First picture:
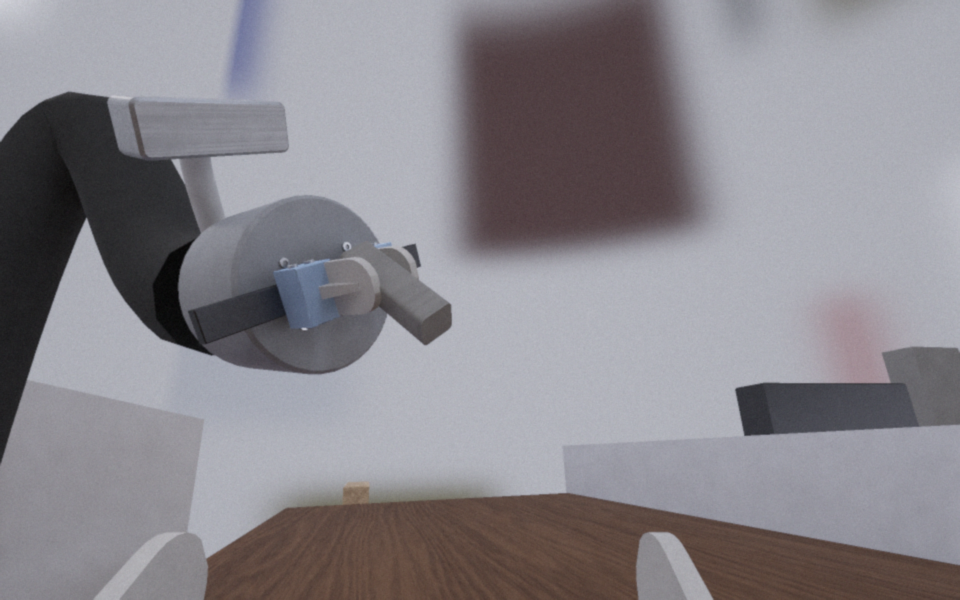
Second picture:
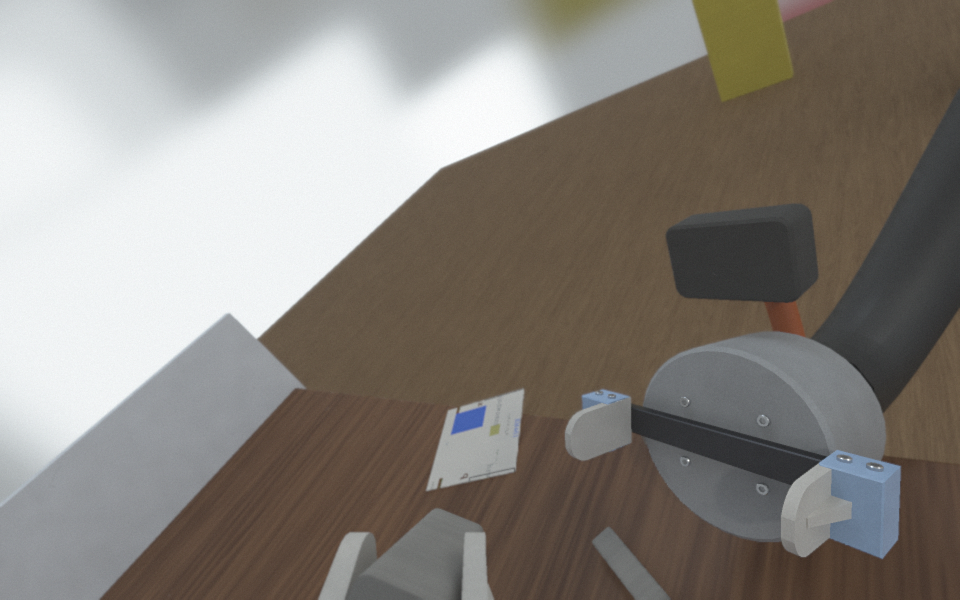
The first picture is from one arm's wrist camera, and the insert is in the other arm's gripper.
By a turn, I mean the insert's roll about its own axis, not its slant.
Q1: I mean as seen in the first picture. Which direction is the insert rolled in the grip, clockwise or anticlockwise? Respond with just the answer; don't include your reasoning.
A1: Anticlockwise
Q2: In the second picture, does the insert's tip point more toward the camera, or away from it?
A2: Away
